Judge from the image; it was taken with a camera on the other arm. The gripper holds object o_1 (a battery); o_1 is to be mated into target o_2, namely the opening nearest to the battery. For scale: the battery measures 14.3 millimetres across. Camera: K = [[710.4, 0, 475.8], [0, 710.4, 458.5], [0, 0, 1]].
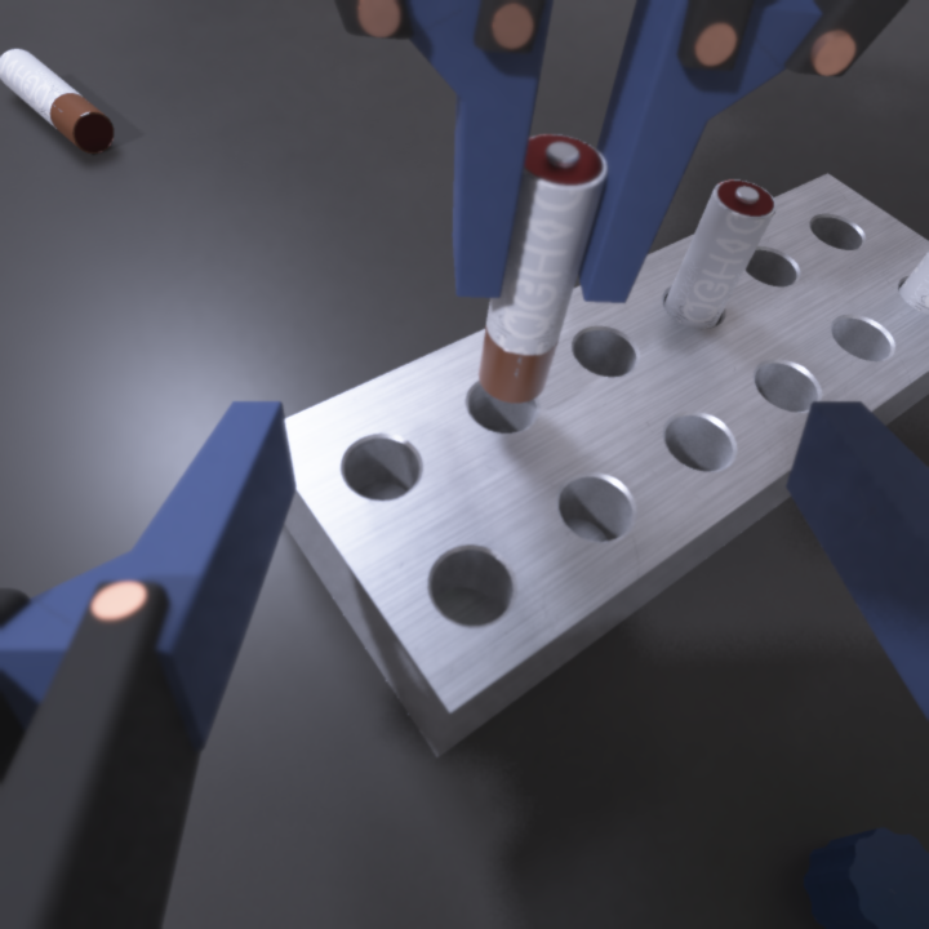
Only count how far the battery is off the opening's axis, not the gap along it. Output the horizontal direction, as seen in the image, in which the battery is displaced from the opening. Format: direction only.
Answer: right

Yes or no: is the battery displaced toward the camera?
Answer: Yes

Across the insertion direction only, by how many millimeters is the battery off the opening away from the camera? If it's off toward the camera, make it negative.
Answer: -1.6 mm
